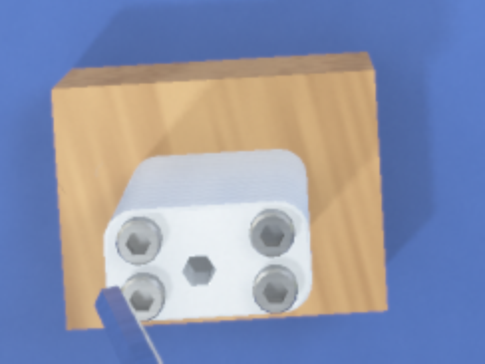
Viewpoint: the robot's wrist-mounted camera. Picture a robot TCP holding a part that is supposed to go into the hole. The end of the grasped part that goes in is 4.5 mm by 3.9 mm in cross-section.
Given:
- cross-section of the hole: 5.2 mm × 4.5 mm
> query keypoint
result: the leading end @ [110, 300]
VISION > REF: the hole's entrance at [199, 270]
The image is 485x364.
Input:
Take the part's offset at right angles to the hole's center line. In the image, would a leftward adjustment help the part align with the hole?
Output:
No

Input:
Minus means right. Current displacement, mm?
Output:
10.6 mm
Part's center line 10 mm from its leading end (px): [126, 333]
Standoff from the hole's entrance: 17.5 mm
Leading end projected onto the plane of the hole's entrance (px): [130, 249]
